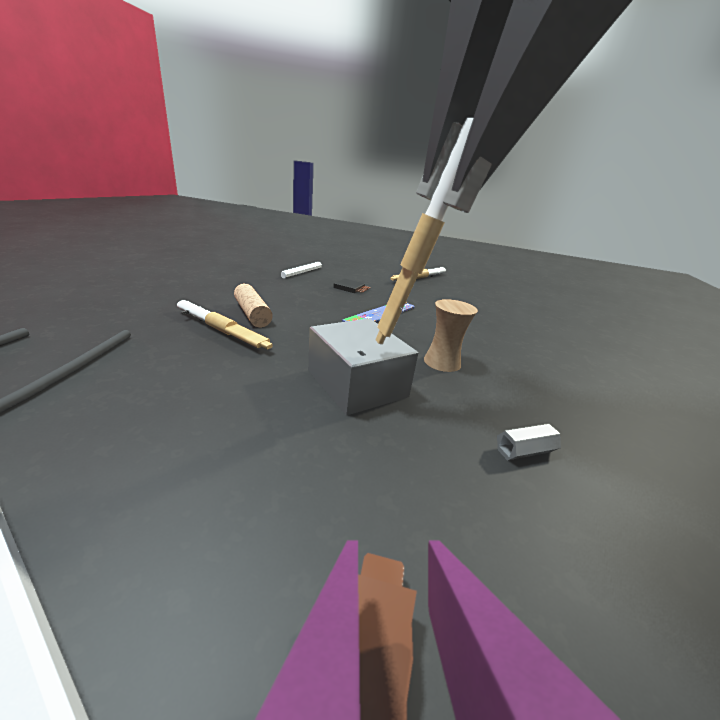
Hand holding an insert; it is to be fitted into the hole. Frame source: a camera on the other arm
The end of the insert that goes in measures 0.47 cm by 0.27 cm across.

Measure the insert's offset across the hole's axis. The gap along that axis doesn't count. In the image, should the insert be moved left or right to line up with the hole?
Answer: Left

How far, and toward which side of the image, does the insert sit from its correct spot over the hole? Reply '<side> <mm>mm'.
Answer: right 7.4mm

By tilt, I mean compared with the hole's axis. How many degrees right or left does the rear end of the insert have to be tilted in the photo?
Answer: 14.7° left.

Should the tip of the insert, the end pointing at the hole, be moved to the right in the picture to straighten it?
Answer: Yes

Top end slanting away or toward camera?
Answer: away

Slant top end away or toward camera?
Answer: toward

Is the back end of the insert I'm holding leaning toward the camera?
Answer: No.
